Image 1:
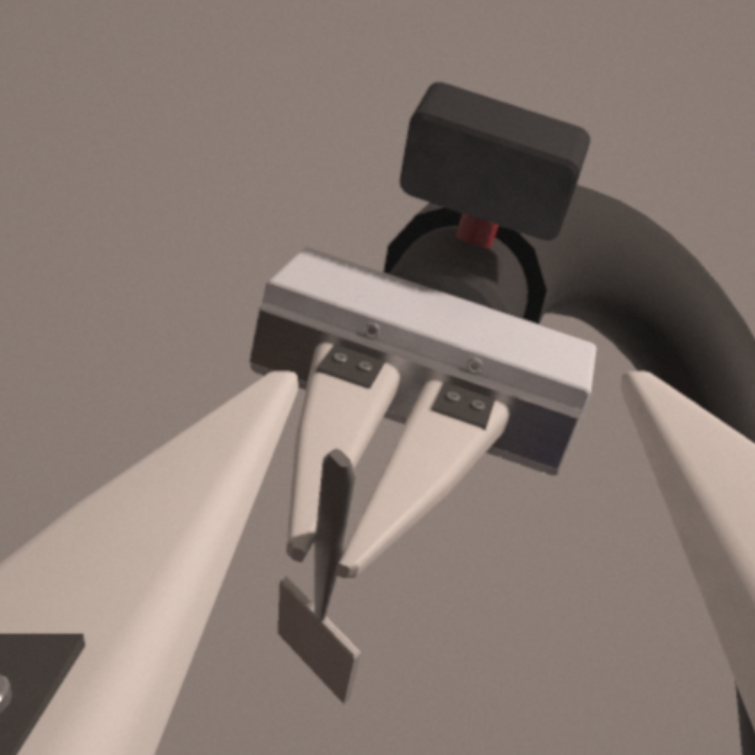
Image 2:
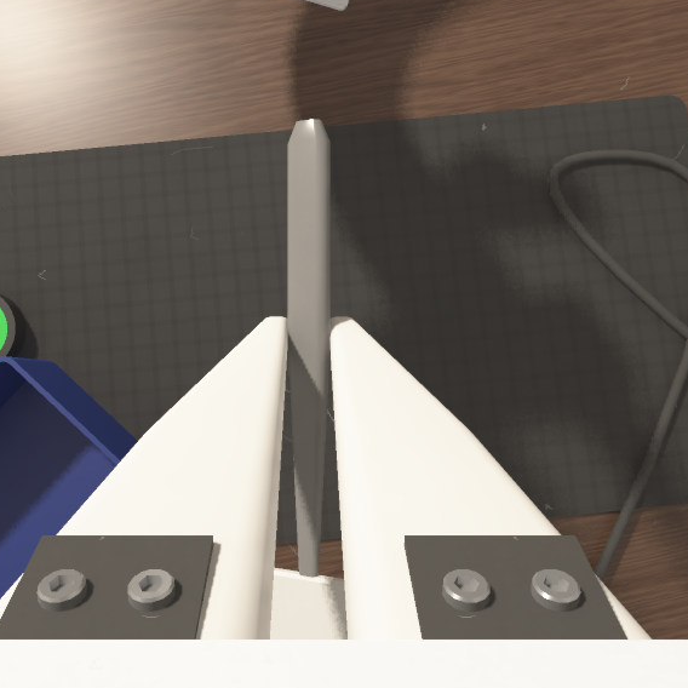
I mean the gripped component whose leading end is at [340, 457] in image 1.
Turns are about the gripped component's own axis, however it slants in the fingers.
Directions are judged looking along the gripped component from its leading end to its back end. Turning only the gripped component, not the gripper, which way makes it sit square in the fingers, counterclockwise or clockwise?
Counterclockwise
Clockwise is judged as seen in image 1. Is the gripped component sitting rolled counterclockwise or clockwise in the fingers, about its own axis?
Clockwise
